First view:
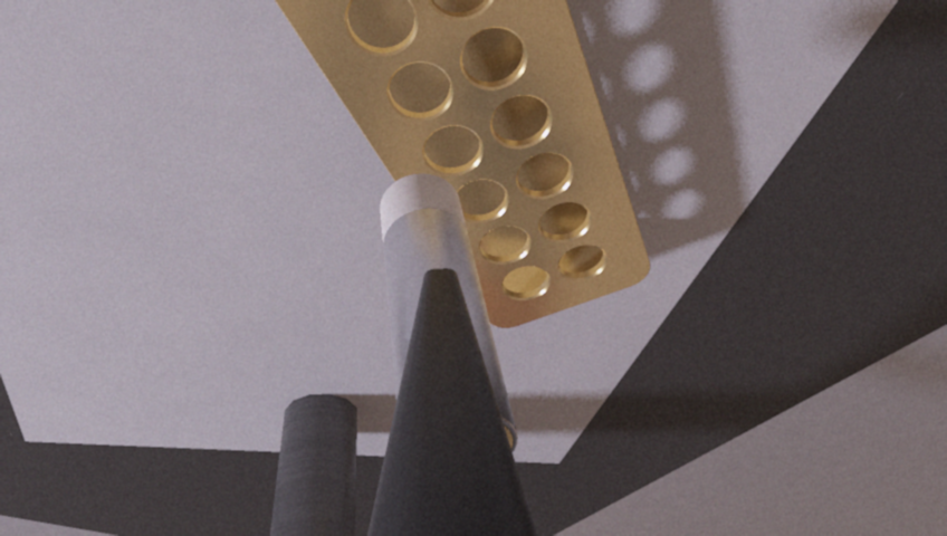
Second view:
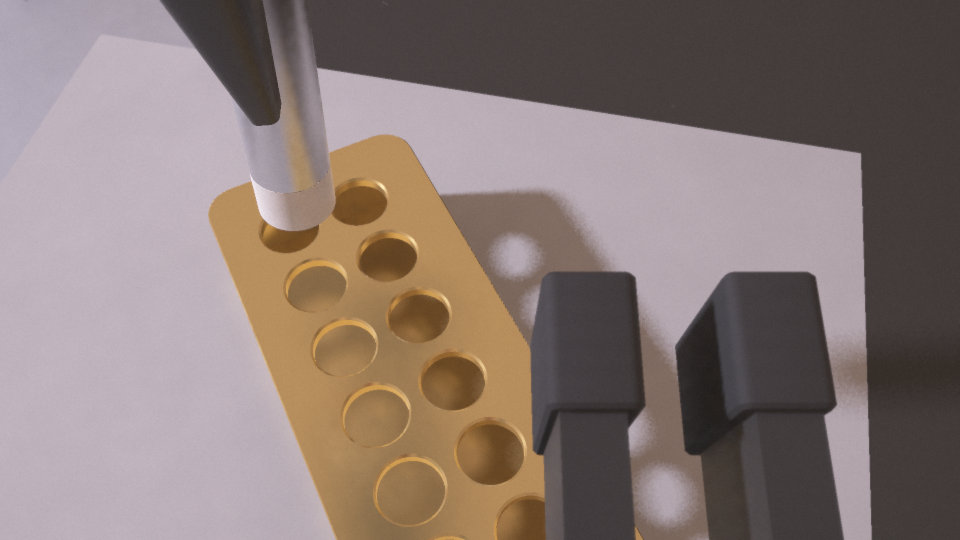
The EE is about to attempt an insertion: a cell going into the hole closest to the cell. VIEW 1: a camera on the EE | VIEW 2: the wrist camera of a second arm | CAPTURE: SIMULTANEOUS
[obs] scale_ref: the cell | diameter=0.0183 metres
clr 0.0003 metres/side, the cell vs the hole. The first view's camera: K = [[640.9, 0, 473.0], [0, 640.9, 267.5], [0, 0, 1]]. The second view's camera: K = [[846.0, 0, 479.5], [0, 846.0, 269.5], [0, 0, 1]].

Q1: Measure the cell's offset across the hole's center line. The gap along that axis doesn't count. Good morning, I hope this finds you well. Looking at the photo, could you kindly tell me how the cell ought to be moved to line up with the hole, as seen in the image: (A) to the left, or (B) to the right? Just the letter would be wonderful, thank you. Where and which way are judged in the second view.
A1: B
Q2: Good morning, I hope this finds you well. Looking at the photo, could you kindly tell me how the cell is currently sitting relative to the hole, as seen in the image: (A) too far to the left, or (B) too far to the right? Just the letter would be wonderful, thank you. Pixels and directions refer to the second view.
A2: A
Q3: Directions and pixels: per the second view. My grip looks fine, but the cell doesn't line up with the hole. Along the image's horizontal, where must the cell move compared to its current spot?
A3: To the right of it.
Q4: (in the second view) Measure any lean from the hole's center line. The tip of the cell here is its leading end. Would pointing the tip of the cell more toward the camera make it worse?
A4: Yes
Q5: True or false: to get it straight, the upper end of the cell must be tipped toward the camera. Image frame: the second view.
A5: True
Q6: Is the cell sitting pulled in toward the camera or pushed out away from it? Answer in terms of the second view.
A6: Pushed out away from the camera, 7 mm.
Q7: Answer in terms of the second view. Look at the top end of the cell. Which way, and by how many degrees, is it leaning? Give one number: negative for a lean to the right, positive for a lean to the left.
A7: -4°
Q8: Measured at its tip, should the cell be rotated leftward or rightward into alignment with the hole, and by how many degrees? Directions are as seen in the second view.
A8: Rightward, 4°
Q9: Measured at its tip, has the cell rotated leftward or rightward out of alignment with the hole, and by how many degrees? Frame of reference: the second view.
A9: Leftward, 4°
